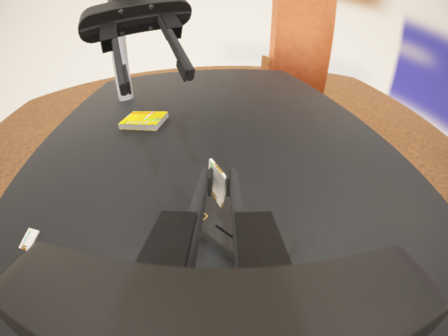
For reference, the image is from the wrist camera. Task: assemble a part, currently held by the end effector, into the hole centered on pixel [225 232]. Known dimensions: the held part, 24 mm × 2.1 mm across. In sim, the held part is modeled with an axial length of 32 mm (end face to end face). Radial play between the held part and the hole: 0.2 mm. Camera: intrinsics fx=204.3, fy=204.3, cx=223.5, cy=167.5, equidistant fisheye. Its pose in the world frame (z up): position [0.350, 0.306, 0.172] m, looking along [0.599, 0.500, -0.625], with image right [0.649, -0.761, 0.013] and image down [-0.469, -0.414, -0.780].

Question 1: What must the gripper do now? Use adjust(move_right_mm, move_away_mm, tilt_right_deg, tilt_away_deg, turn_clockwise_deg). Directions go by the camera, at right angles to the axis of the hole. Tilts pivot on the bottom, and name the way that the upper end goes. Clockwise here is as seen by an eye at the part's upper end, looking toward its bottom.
adjust(9.7, -12.5, -6, 2, -18)
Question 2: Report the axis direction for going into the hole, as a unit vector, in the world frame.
[0.00, 0.00, -1.00]
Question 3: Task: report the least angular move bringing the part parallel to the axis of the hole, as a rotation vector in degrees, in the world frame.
[-6, -3, 0]
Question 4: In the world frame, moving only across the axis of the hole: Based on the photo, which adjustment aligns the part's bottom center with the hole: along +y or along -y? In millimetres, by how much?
16 mm -y
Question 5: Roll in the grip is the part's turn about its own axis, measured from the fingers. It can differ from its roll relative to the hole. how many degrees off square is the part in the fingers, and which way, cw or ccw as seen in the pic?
31° ccw
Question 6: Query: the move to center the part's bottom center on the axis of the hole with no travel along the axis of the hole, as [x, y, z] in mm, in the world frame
[-3.1, -15.6, 0.0]
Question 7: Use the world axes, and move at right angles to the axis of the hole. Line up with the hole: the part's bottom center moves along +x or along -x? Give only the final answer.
-x
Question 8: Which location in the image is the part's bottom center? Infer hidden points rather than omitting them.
[214, 197]
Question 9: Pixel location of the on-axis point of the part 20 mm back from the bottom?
[216, 179]
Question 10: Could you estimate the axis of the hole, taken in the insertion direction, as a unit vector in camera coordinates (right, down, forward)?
[-0.01, 0.78, 0.63]
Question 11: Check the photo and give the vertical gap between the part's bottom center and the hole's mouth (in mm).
34
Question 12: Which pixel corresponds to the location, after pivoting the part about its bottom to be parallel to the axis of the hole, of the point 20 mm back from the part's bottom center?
[213, 179]
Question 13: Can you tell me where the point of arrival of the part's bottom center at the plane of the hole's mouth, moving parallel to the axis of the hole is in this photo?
[215, 221]
